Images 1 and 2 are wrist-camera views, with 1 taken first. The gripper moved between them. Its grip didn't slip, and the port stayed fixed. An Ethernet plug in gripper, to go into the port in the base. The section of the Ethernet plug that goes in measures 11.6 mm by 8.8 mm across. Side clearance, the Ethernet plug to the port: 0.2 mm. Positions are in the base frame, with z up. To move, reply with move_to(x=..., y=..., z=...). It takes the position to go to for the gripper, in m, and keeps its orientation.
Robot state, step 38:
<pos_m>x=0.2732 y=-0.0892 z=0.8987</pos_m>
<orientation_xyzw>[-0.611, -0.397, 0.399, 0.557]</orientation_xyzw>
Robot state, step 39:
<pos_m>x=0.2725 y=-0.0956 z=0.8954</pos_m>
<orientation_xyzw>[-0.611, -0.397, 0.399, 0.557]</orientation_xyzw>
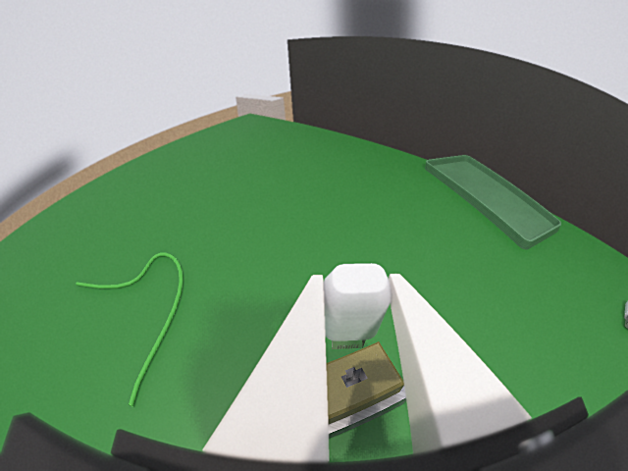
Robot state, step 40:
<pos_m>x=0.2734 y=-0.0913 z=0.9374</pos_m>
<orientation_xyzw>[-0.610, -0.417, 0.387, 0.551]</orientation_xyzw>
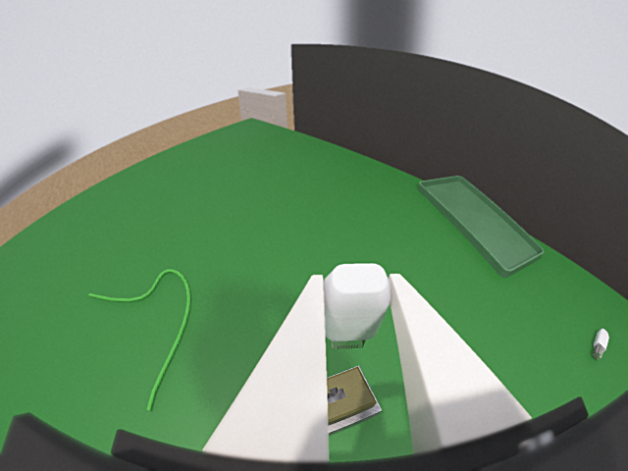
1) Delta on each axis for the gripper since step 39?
x=0.0009 y=0.0043 z=0.0420
